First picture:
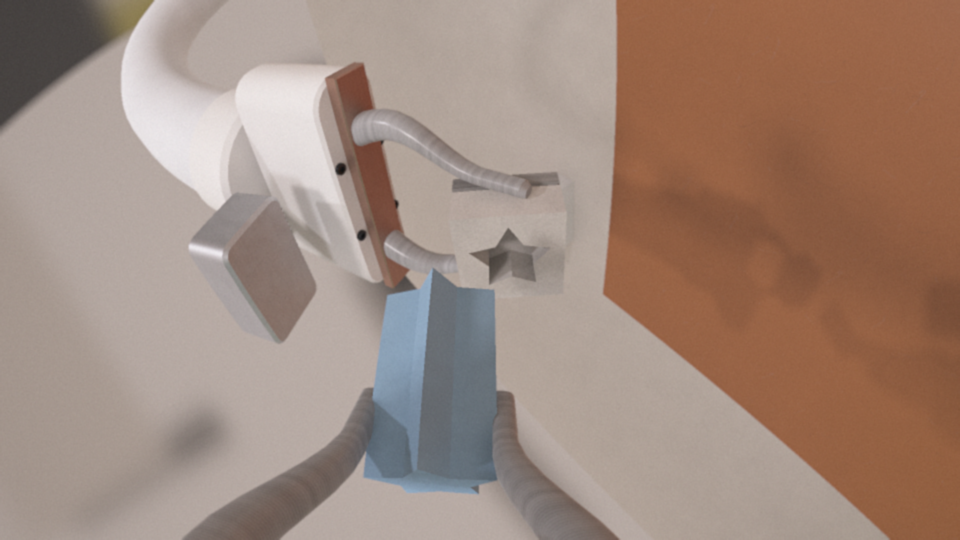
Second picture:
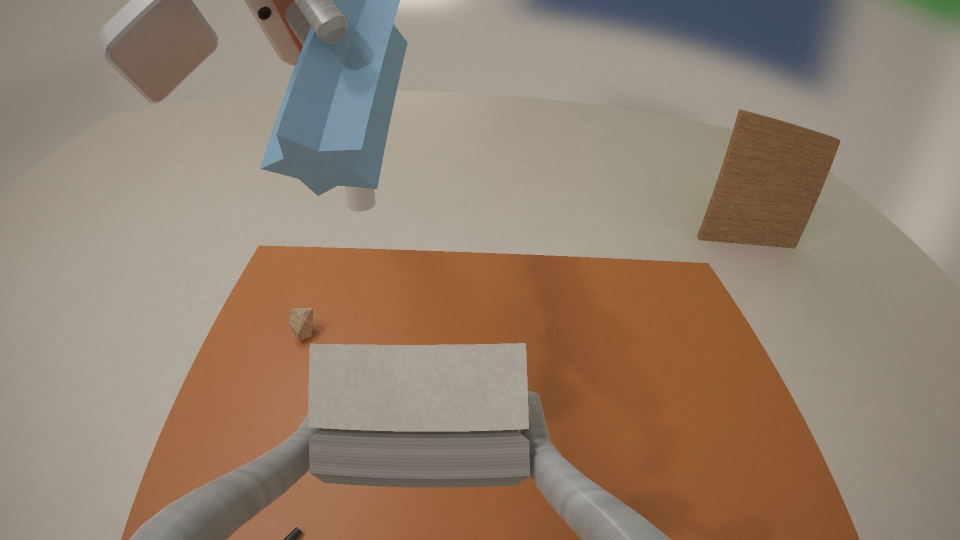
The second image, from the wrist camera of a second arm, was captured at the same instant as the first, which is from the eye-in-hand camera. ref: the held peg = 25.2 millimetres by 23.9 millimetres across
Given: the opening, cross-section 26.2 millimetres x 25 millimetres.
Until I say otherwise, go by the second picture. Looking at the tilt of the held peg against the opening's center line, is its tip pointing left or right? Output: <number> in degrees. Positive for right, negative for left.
-5

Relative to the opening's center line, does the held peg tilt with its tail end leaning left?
No

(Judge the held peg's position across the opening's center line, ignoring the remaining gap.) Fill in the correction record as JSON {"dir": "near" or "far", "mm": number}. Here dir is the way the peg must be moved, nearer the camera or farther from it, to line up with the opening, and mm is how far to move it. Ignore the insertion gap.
{"dir": "far", "mm": 12}

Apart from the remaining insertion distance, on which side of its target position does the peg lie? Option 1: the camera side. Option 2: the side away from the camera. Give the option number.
1
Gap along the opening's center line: 34 mm
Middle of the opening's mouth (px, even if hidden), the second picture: (424, 354)
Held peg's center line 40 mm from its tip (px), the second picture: (359, 28)
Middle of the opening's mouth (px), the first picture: (510, 260)
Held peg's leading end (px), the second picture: (318, 169)
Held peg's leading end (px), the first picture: (442, 302)
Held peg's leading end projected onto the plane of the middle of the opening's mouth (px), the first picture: (451, 214)
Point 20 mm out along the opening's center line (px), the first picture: (513, 308)
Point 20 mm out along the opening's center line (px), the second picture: (424, 259)

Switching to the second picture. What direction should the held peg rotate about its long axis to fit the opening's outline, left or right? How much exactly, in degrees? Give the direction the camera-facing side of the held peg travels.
0 deg

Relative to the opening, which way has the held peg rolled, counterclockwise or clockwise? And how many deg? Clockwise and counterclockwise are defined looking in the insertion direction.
0 deg
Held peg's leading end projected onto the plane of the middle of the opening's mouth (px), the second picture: (301, 344)
